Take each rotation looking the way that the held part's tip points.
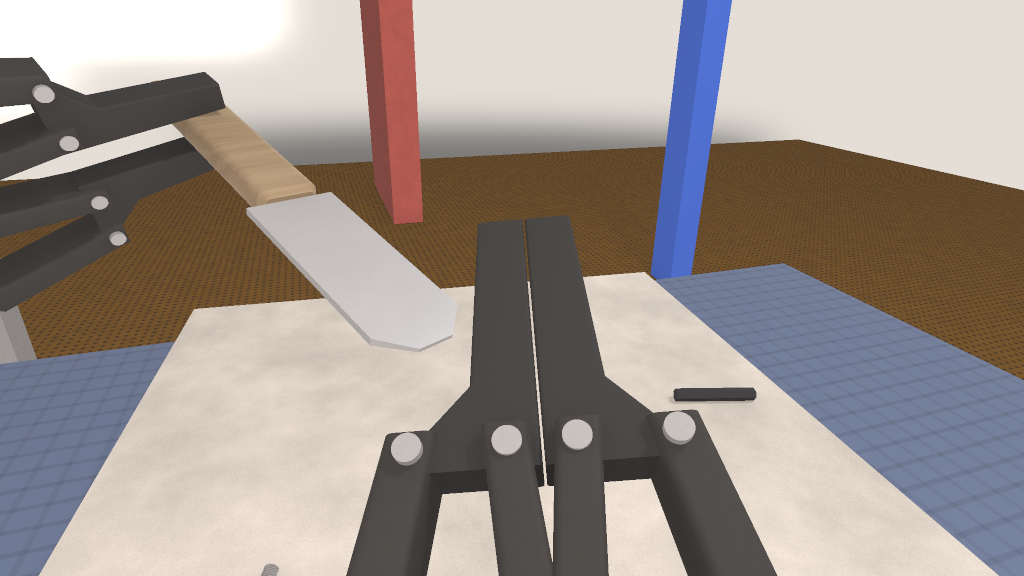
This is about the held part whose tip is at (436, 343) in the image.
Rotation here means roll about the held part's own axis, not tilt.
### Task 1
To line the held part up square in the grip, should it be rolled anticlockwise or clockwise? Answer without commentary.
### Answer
Clockwise
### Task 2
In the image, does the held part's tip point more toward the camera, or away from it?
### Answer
Toward
